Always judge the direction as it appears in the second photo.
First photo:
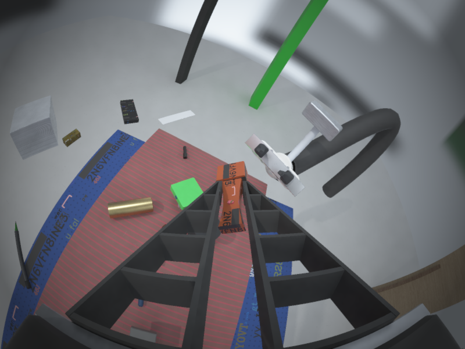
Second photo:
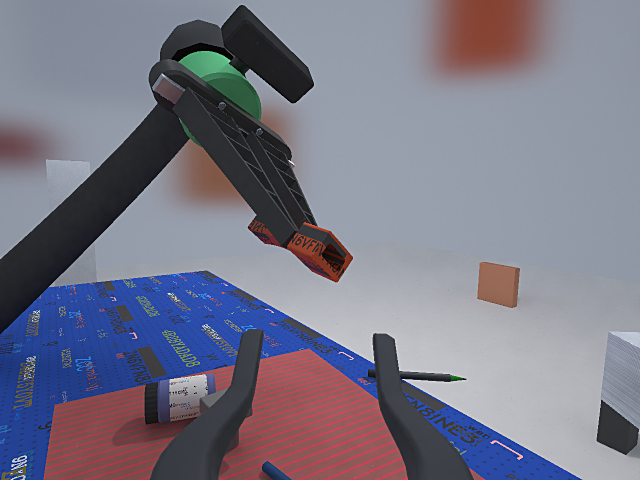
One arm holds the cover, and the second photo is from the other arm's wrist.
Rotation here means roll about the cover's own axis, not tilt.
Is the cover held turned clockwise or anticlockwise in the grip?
clockwise

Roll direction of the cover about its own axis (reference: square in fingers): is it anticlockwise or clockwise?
clockwise

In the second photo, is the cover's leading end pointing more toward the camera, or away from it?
toward
